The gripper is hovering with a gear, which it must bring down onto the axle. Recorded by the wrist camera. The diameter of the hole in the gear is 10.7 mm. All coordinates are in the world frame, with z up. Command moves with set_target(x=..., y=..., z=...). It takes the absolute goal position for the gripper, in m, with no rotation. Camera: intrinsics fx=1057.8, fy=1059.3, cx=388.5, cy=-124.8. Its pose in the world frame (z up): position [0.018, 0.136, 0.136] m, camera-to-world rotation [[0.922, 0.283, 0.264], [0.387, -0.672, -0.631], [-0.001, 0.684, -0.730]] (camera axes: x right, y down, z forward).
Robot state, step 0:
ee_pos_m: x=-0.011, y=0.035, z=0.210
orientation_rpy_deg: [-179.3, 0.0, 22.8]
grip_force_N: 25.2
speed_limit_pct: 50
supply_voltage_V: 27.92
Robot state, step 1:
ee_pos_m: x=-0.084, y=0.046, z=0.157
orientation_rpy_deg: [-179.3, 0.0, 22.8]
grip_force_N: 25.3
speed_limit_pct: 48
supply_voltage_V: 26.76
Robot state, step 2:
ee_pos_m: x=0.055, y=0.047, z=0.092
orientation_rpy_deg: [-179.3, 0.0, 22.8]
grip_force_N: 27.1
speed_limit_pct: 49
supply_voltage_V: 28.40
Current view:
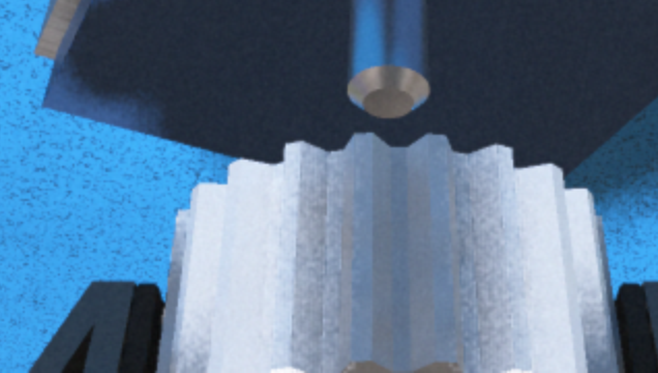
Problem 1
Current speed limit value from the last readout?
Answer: 49%
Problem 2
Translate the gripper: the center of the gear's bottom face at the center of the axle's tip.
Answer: set_target(x=0.055, y=0.046, z=0.076)
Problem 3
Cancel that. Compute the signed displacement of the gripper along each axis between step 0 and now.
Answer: x=0.066, y=0.012, z=-0.118
